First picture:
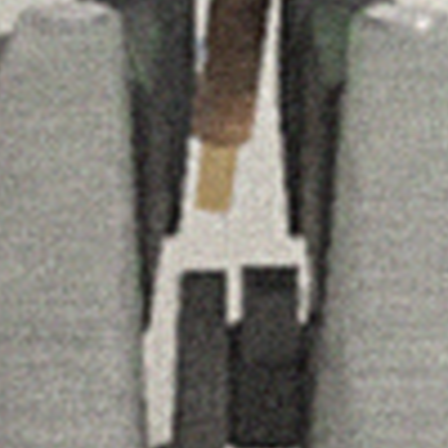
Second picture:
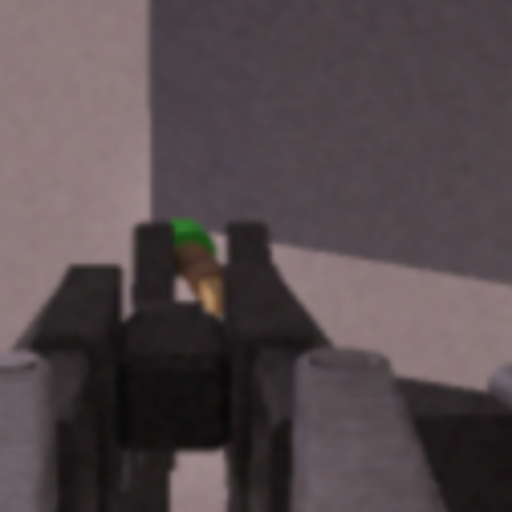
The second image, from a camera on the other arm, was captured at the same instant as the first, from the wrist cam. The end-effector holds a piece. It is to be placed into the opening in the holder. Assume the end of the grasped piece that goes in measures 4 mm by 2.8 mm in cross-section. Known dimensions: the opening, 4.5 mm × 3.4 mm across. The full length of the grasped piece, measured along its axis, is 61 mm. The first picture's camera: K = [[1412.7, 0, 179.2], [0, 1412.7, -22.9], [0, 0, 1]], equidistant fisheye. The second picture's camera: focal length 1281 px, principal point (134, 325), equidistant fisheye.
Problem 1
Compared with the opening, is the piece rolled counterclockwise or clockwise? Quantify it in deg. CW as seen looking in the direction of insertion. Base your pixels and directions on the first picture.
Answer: Unclear from this view: somewhere between 16.0° clockwise and 13.0° counterclockwise. I'd look again from closer, or from another side.
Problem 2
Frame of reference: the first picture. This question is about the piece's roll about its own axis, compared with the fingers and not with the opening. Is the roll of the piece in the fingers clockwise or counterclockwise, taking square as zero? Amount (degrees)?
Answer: Unclear from this view: probably between 10.0° clockwise and 19.0° counterclockwise. A closer look or another angle would help.
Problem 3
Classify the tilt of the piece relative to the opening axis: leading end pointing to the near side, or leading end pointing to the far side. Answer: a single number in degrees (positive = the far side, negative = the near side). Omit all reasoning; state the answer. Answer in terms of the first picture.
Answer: 0.2
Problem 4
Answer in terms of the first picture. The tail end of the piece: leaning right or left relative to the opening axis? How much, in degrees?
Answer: 5.3° right
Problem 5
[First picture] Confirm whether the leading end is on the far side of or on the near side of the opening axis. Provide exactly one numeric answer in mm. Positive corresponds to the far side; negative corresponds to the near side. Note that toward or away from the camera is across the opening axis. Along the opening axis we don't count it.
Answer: -1
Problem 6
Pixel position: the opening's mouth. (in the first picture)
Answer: (270, 283)
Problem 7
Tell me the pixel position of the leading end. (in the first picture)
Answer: (212, 202)
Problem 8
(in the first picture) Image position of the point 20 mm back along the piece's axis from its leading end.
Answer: (229, 81)
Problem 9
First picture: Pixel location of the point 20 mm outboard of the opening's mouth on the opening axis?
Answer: (275, 178)
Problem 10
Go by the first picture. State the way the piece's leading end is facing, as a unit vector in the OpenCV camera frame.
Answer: [-0.07, 0.74, 0.67]
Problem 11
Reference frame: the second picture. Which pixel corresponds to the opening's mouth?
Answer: (172, 326)
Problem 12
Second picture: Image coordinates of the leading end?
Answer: (227, 304)
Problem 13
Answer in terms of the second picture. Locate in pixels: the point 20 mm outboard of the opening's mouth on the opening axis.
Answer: (172, 295)
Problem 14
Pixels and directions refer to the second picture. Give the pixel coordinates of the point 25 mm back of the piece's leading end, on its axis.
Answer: (204, 274)
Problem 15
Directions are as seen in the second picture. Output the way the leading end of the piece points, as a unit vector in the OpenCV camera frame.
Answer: [0.07, 0.20, -0.98]
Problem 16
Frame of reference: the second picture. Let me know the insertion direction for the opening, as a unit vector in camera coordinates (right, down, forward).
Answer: [-0.03, 0.20, -0.98]
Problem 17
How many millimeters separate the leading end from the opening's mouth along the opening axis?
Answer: 16 mm
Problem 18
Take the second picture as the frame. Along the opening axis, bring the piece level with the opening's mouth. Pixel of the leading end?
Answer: (233, 330)
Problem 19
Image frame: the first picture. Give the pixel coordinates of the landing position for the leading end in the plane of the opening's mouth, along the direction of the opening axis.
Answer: (212, 286)
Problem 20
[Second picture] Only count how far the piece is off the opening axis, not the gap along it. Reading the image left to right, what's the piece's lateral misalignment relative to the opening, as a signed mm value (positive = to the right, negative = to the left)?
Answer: +7 mm
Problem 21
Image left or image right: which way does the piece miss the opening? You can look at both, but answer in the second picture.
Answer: Image right
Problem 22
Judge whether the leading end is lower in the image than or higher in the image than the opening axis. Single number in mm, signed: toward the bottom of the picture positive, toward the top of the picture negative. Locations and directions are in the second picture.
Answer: 0
